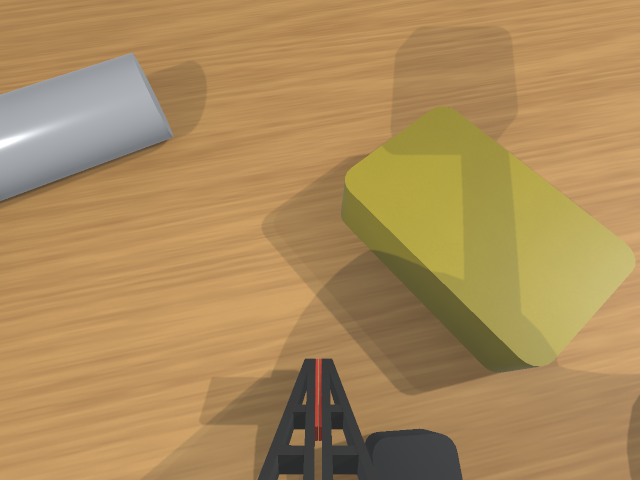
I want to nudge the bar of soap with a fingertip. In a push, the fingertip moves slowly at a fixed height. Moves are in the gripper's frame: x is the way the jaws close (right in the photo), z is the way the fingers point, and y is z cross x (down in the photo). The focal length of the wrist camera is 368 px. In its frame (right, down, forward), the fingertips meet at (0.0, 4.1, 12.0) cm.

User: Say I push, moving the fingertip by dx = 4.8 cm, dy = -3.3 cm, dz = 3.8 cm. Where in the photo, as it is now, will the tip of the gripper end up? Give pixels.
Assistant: (445, 226)

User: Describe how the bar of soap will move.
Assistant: It slides, and turns clockwise by about 15° (seen from above).
